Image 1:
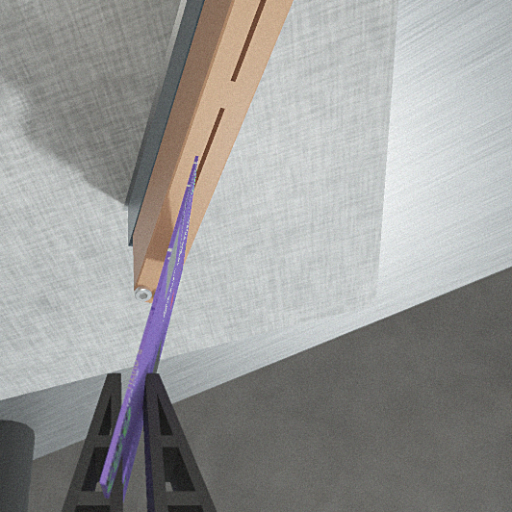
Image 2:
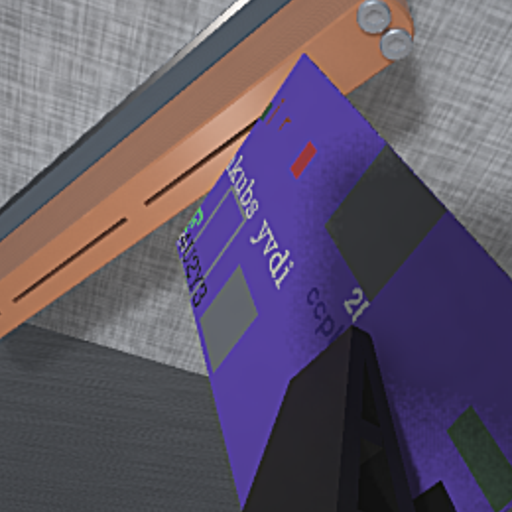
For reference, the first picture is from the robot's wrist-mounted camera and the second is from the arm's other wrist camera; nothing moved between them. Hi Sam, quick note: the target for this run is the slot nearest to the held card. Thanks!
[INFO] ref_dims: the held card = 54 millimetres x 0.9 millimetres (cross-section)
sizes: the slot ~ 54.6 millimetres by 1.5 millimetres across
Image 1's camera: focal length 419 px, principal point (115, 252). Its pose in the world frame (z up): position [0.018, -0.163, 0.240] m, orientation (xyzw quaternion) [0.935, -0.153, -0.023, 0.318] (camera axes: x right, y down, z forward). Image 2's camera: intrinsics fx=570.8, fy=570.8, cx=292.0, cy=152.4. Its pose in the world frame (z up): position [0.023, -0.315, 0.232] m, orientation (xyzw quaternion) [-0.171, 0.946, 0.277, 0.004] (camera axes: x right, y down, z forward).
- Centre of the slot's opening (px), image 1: (192, 187)
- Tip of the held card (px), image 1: (188, 221)
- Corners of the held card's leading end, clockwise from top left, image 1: (195, 159), (198, 159), (182, 268), (180, 268)
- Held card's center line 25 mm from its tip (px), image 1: (172, 280)
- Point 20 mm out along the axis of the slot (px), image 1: (201, 219)
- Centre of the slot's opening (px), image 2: (218, 151)
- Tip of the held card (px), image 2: (237, 153)
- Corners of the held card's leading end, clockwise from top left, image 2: (299, 57), (302, 59), (181, 238), (178, 237)
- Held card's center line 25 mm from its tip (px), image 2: (269, 220)
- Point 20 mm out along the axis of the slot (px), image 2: (203, 204)
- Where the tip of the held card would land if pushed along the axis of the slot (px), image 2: (242, 132)
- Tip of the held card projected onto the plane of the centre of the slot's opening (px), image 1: (185, 208)

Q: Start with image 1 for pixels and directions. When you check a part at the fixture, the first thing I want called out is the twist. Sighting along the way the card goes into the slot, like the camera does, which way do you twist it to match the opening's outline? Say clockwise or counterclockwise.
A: clockwise

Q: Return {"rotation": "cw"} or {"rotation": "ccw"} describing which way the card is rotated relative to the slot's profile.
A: {"rotation": "ccw"}

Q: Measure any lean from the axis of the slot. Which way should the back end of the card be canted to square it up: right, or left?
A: It should be canted right.

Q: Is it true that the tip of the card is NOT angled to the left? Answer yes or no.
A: yes

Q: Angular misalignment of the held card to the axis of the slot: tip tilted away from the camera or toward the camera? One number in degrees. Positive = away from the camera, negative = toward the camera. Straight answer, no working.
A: -9

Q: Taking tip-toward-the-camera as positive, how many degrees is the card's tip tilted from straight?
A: 9 degrees

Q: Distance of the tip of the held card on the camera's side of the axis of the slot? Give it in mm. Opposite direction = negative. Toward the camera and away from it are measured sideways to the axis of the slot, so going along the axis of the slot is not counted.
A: -7

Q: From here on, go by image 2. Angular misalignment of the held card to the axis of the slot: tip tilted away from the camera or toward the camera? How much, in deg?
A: 8 degrees away

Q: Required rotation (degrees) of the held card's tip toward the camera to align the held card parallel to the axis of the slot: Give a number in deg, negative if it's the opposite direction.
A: 8
